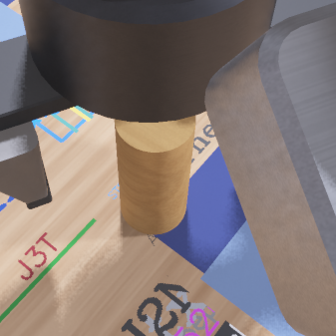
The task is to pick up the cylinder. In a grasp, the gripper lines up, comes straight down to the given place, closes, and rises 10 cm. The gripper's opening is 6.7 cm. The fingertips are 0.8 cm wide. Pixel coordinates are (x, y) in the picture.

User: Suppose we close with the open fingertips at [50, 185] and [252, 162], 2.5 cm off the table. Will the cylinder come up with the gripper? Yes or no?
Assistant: Yes
